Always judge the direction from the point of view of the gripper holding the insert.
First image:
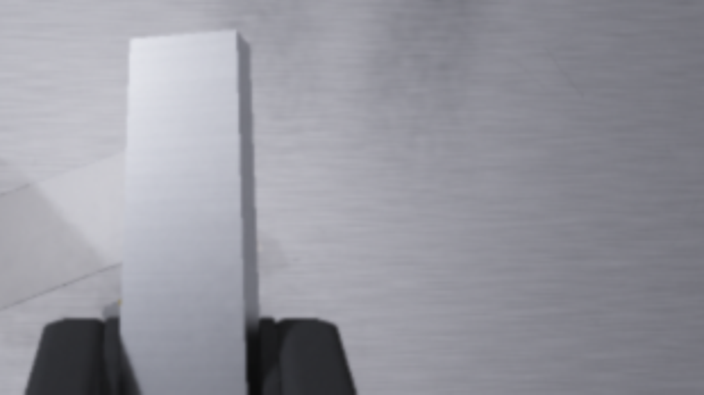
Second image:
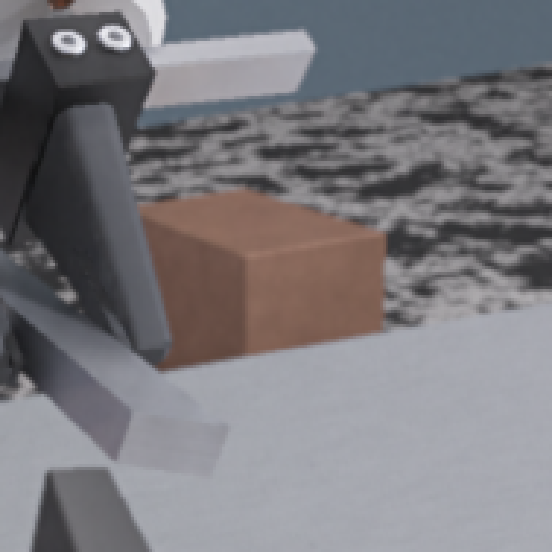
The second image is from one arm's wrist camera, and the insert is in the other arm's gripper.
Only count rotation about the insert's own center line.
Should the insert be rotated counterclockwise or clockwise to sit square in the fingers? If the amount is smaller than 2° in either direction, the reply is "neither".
Clockwise
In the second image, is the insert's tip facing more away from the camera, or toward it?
Toward
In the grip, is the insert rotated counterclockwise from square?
Yes
